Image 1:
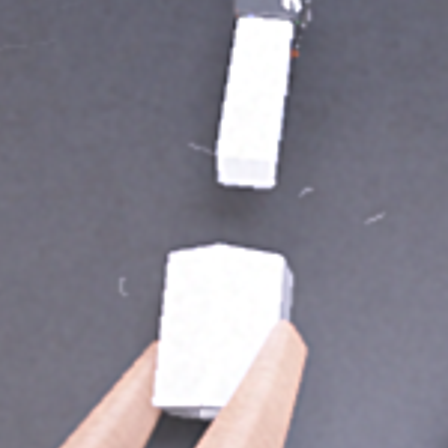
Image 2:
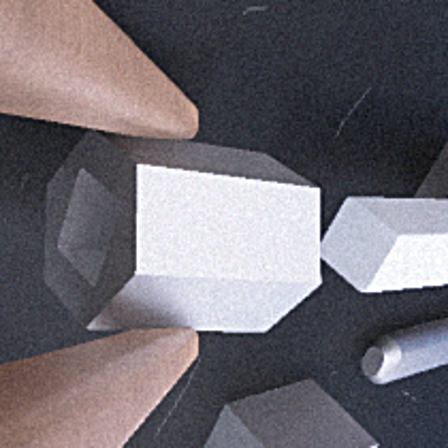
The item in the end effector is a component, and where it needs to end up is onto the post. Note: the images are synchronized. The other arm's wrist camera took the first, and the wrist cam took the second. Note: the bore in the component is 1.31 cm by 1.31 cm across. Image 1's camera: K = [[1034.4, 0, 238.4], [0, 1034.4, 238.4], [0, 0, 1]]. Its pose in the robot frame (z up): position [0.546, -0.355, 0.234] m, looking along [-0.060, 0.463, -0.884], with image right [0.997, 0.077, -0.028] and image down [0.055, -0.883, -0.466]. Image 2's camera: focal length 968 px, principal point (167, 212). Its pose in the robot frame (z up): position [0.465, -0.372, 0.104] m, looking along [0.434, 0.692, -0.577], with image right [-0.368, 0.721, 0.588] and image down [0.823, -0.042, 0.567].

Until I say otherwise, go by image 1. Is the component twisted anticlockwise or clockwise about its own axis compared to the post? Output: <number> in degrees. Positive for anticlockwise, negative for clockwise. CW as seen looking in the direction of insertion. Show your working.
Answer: Across its leading end, its midline runs from (179, 262) to (287, 265)
Matched to the post, that would run from (177, 259) to (288, 268)
So it's rolled about 9° anticlockwise
Answer: 9
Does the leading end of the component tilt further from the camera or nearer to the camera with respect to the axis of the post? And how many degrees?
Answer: 11° nearer
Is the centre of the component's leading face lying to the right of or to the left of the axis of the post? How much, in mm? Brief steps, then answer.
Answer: Leading end at (232, 263), post at (245, 171)
Gap along the axis ≈ 23.4 mm
Pushed straight on, it lands at (245, 175)
Its miss has a component of 0.9 px to the right
Scale that way ≈ 4.27 px/mm
Offset = 0.9 / 4.27 = 0.2 mm
Answer: 0.2 mm right
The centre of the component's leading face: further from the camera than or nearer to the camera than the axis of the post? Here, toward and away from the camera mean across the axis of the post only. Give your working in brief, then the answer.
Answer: Image 1: leading end at (232, 263), post at (245, 171)
Image 2: leading end at (266, 241), post at (356, 244)
Let g be the gap along the axis, d the offset away from image 1's camera, and s the offset to the right in image 1
s ≈ 0.2 mm
In image 1 it looks 21.0 mm out along the axis: 0.86 g + 0.52 d = 21.0
In image 2 it looks -1.1 mm across the axis (down is positive): -0.69 d + 0.73 s = -1.1
Solving: g = 23.3 mm, d = 1.8 mm
Answer: Further
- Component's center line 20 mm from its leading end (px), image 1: (224, 351)
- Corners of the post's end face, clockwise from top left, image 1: (217, 154), (272, 159), (272, 187), (219, 182)
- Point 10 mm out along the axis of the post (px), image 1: (240, 208)
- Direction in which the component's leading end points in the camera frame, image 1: [0.09, -0.95, 0.28]
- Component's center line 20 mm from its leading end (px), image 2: (165, 232)
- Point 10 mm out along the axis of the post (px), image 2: (323, 246)
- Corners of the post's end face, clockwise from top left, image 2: (348, 195), (399, 236), (363, 294), (315, 252)
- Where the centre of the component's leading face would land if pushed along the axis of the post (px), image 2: (348, 238)
